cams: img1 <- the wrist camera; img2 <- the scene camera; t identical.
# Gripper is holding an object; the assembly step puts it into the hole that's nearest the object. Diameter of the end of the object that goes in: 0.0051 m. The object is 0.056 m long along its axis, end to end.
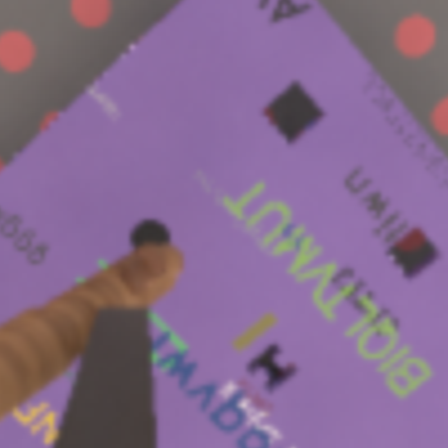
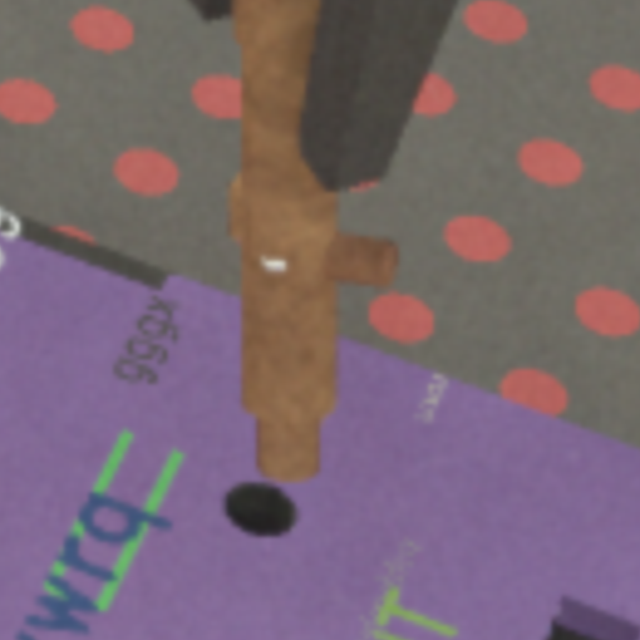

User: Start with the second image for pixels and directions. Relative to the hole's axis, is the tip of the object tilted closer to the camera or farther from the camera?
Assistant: Closer

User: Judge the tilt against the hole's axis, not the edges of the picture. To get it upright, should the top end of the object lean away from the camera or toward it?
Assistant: toward

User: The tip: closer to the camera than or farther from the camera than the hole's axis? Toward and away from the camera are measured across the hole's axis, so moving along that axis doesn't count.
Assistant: Closer

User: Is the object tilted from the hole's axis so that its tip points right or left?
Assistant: Right

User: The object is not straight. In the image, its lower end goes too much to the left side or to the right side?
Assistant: right

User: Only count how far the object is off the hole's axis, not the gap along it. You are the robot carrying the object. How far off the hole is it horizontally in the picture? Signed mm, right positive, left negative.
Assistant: +1.3 mm
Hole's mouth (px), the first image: (150, 239)
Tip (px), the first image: (168, 260)
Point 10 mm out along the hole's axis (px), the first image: (147, 257)
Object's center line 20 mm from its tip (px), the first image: (109, 298)
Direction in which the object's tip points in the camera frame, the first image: [0.36, -0.33, 0.87]
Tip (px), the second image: (288, 467)
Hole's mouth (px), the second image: (260, 509)
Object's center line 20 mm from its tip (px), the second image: (289, 243)
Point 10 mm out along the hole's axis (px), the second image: (282, 426)
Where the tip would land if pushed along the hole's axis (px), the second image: (269, 537)
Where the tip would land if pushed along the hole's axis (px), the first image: (170, 244)
